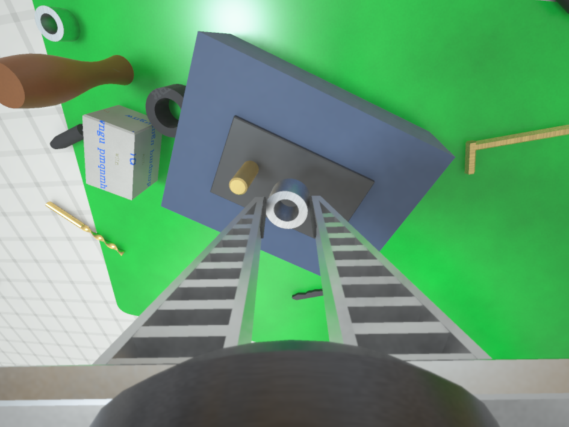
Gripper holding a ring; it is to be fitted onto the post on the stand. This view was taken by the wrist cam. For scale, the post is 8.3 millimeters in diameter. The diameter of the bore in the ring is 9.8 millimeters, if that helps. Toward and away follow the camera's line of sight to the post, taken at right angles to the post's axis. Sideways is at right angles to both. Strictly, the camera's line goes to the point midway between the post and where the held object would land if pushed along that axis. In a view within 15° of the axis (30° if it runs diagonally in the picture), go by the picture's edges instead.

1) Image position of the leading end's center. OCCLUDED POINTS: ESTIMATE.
[290, 196]
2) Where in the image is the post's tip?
[237, 187]
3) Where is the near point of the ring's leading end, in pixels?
[299, 180]
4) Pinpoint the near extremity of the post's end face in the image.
[240, 180]
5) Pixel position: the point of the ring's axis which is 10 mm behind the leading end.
[287, 207]
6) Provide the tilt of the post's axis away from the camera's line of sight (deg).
31 deg
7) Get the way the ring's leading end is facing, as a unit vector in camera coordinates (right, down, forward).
[0.16, -0.48, 0.86]
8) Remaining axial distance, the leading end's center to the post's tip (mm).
1.7 mm
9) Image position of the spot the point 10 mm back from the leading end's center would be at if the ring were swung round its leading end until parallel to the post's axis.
[287, 208]
